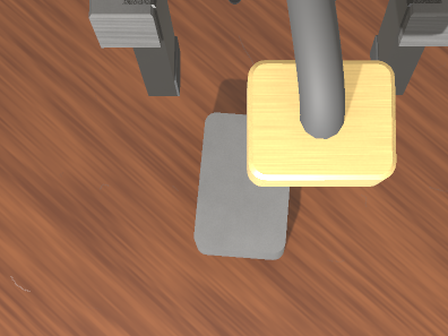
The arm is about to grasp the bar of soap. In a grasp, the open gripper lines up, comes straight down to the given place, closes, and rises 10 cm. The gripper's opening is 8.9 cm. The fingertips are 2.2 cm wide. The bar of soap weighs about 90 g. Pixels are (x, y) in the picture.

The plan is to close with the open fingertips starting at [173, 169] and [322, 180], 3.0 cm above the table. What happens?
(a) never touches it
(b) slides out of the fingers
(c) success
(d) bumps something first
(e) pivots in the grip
a
